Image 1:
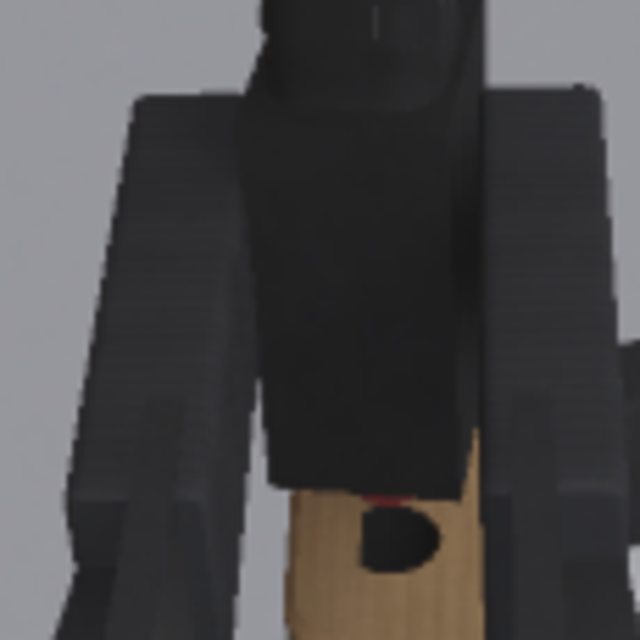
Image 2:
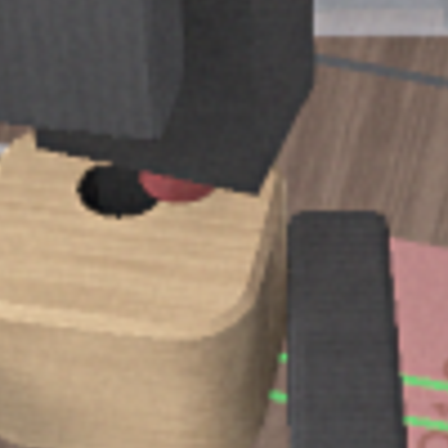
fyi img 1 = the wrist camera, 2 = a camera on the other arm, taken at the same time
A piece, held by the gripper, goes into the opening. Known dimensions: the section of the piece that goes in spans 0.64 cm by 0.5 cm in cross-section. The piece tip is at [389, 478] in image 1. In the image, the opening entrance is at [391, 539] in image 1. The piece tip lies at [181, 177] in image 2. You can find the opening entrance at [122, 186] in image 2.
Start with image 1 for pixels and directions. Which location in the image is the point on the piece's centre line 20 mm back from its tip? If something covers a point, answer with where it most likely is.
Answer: [376, 263]
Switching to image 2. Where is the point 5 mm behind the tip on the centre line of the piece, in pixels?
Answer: [178, 130]
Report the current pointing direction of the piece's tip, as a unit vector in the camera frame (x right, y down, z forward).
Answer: [0.03, 0.69, 0.72]
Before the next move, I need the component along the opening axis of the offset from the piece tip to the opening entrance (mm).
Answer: 1.5
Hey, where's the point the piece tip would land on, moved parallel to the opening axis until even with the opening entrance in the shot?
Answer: [182, 191]
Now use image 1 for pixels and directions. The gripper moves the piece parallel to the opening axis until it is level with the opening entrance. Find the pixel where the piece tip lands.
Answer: [390, 493]
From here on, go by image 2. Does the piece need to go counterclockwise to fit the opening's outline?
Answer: Yes
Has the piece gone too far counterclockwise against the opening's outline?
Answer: No
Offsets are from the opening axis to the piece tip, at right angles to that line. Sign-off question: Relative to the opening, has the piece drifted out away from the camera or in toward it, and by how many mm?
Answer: In toward the camera, 1.2 mm
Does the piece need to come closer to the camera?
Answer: No.
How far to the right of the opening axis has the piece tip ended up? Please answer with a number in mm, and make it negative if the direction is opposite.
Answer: 4.7
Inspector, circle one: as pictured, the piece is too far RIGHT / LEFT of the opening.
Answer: Right
